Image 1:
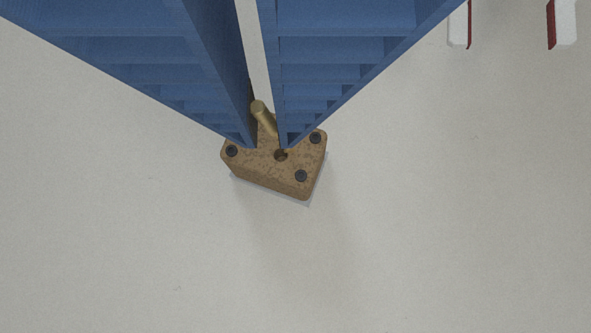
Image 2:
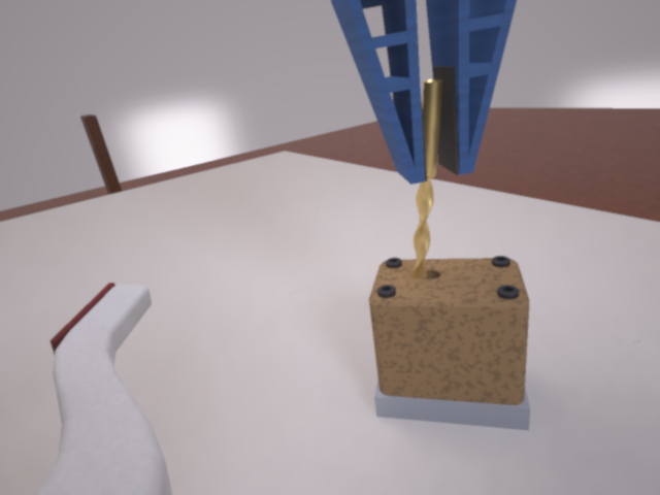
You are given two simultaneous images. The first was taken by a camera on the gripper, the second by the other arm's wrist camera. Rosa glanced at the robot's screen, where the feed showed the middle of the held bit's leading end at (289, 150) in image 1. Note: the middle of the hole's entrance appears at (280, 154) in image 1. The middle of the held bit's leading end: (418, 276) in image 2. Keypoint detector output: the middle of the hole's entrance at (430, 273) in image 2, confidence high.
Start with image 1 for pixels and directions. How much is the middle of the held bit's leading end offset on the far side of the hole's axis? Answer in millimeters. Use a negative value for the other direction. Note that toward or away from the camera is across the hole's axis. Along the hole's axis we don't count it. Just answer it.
1.0

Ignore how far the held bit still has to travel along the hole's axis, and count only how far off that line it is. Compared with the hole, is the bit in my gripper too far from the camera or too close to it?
It's too far from the camera.

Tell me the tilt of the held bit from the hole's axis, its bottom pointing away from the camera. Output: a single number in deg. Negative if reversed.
1

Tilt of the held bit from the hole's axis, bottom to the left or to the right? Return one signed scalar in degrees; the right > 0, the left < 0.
8

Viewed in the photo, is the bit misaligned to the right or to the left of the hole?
Right

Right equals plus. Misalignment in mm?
4.7 mm

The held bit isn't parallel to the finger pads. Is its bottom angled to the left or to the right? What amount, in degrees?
10° right
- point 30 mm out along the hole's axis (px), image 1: (275, 134)
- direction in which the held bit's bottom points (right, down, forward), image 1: [0.17, 0.20, 0.97]
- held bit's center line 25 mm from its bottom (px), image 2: (424, 201)
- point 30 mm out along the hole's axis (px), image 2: (425, 185)
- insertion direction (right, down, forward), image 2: [0.14, 0.91, 0.40]
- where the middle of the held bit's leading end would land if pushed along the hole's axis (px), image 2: (418, 278)
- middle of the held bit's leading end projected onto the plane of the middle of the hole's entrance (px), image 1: (289, 150)

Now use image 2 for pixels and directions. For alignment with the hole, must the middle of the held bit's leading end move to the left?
no
